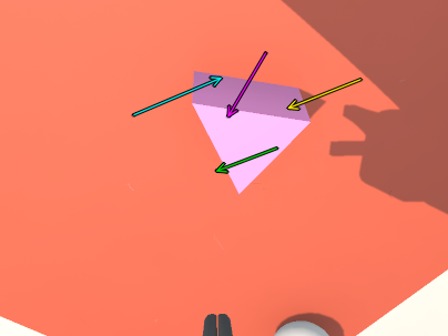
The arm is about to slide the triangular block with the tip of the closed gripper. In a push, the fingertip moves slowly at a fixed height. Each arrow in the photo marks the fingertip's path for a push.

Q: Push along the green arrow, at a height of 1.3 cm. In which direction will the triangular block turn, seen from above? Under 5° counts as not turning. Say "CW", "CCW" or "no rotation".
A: CW
